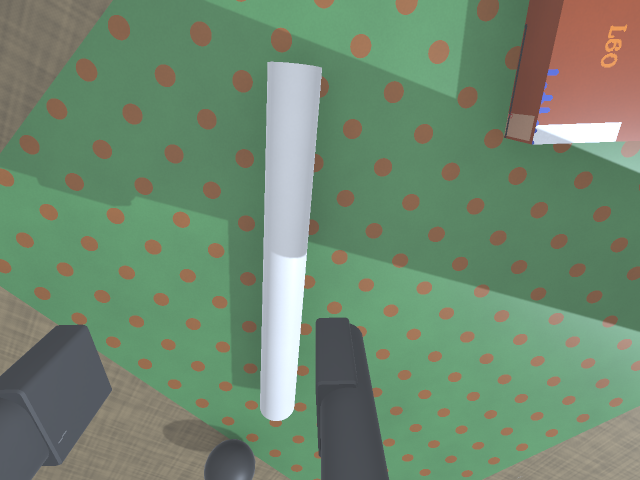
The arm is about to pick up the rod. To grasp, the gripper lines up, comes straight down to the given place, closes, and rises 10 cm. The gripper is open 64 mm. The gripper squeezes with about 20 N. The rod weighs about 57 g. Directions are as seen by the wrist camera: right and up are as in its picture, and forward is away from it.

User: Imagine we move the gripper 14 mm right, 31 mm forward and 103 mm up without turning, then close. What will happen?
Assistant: It's held firmly, and lifts cleanly.

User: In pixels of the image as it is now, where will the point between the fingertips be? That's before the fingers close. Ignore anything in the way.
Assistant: (271, 65)

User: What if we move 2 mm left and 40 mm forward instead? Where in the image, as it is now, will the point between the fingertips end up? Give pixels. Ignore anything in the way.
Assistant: (235, 322)

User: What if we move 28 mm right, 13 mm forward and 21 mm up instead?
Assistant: (304, 280)
